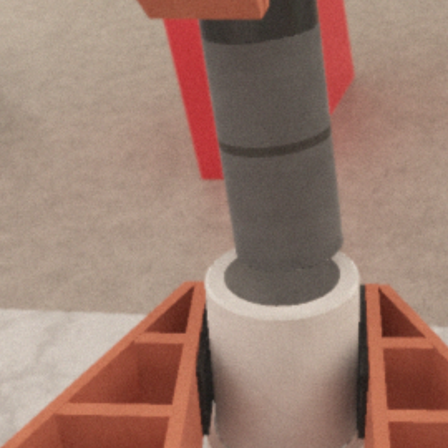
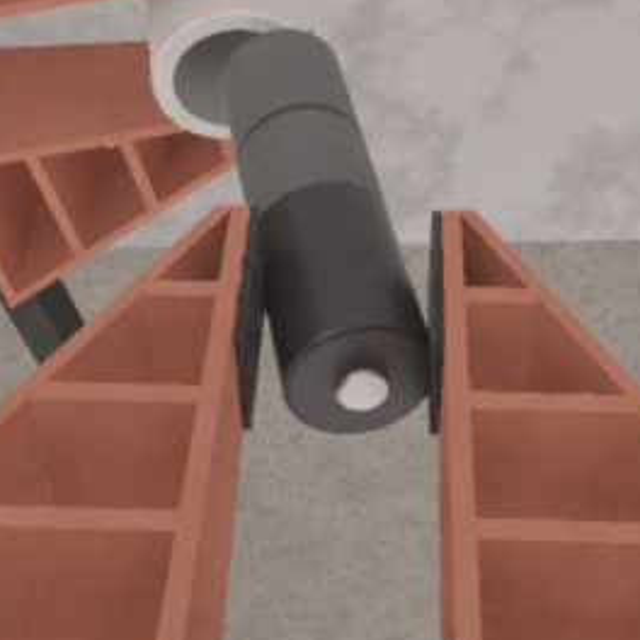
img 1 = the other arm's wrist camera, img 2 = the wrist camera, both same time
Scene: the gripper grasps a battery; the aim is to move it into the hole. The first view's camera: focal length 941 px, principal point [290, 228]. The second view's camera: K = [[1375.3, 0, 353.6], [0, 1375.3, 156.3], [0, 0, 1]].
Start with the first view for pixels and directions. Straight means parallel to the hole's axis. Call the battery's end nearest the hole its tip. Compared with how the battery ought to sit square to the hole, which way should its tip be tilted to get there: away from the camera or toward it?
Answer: Away from the camera
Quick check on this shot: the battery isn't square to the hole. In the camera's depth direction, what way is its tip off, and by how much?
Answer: Toward the camera, 4°
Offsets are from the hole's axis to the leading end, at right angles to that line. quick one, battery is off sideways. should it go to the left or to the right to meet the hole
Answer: to the left
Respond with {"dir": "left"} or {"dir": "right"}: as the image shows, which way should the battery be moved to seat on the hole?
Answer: {"dir": "left"}
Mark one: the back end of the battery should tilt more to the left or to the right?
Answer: right
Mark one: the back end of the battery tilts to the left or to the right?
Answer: left
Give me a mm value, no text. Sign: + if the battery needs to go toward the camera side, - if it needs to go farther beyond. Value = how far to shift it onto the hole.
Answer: 5.2
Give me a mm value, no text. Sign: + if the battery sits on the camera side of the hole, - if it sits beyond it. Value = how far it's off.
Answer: -5.2
